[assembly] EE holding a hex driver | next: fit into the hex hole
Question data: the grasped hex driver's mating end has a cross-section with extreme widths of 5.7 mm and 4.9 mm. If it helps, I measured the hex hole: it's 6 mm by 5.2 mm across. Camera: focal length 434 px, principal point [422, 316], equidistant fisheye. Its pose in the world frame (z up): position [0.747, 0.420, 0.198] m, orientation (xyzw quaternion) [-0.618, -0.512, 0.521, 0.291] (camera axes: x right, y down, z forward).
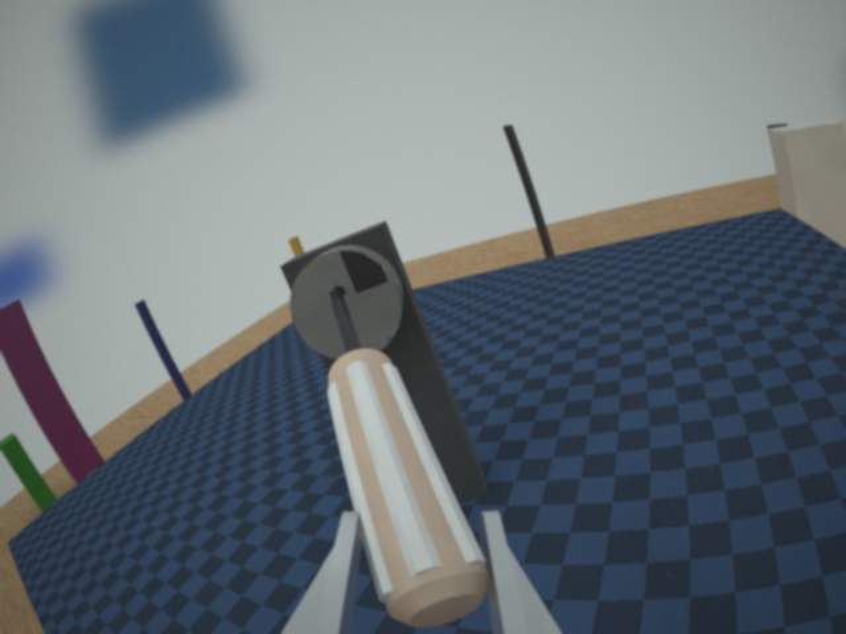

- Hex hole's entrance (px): [338, 291]
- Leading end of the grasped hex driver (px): [335, 293]
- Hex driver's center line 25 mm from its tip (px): [344, 323]
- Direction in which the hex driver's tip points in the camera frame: [-0.30, -0.48, 0.82]
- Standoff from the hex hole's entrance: 8 mm
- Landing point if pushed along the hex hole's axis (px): [339, 289]
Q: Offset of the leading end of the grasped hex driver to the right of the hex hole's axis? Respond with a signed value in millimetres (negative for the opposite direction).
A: 0
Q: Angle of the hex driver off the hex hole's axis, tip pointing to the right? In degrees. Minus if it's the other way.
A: -17.1
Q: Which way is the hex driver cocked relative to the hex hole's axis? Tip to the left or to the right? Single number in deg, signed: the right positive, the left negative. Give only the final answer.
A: -17.1
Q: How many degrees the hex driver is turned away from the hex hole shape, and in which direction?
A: 13.1° clockwise
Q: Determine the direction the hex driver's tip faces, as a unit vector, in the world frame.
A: [-0.91, -0.28, 0.30]
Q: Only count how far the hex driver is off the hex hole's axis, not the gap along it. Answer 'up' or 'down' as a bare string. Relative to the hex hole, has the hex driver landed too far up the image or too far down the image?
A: up
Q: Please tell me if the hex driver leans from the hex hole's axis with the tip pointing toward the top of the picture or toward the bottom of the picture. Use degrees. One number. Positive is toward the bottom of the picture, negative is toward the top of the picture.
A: -12.0
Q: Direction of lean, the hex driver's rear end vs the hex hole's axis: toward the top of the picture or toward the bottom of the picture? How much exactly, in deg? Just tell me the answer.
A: Down, 12.0°
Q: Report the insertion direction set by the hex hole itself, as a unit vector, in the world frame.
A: [-1.00, -0.08, 0.00]
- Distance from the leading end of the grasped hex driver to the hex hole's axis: 1 mm
